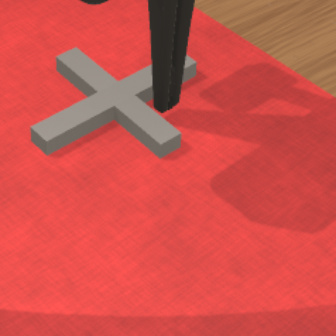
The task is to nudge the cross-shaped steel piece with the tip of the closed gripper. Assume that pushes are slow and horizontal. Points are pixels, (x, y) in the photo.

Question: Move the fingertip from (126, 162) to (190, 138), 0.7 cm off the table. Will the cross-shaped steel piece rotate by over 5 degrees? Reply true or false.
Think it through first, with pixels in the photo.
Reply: In the photo, it goes mostly right.
The center of mass is at (116, 100).
The push's line passes below the center of mass.
Pushing right, below the center of mass, turns it counterclockwise.
Answer: true
